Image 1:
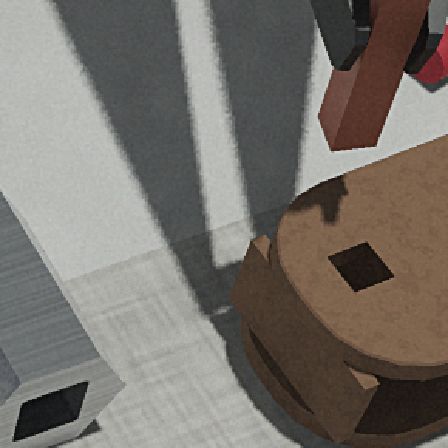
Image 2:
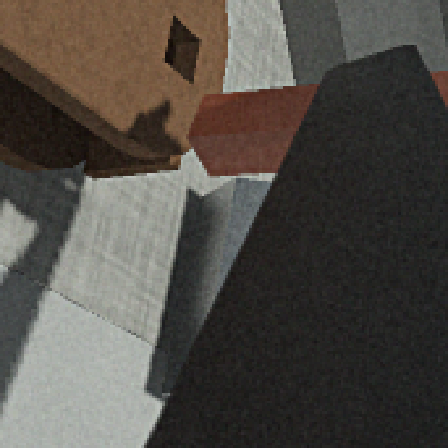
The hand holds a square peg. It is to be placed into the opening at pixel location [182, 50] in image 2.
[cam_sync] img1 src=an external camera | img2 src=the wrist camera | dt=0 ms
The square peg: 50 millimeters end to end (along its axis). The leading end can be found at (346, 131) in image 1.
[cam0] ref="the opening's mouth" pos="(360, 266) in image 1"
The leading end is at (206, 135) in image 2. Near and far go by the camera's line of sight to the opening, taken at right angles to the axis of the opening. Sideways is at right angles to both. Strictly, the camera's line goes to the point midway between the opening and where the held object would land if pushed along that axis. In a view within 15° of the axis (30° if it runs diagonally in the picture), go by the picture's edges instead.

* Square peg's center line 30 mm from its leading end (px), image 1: (389, 9)
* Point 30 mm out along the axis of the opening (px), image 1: (416, 152)
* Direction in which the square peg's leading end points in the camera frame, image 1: [0.03, 0.52, 0.85]
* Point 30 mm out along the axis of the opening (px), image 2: (352, 21)
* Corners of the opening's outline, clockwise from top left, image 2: (173, 14), (200, 40), (192, 85), (163, 60)
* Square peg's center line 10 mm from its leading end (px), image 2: (270, 130)
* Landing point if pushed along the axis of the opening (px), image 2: (136, 144)
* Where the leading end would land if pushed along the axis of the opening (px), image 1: (327, 175)
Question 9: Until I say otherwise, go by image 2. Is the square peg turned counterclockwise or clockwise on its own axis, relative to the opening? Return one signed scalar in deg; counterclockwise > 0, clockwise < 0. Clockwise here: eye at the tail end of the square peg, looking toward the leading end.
-18
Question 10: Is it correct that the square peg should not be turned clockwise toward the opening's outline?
Yes
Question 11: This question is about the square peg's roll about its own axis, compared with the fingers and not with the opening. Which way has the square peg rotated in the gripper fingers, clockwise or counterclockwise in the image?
Counterclockwise
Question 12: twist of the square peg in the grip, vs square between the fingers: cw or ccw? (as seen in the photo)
ccw
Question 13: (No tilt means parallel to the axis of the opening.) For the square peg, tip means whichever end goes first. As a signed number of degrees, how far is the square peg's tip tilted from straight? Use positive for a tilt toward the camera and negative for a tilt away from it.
+3°
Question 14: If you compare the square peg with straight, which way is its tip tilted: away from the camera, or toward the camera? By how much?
Toward the camera, 3 degrees
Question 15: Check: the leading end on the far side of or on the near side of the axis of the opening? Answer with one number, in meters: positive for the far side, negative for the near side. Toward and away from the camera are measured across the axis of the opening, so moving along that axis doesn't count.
-0.0158
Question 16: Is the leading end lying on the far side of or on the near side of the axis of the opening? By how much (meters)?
Near side, 0.0158 m
